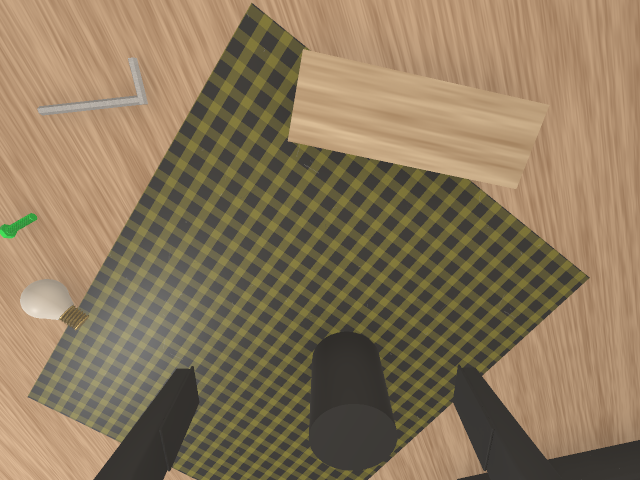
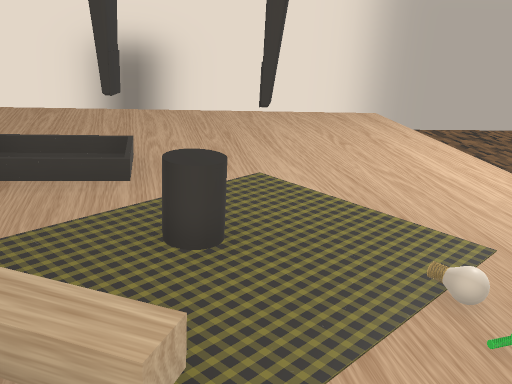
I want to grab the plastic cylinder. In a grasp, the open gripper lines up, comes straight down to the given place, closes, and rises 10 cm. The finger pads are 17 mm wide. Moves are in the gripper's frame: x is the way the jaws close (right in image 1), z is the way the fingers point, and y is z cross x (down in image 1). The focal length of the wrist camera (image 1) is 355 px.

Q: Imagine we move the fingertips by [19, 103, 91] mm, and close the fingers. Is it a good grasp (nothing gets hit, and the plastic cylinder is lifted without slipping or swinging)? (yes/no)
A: yes

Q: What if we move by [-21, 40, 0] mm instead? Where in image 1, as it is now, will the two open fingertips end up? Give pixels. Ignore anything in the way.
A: [158, 464] and [391, 464]
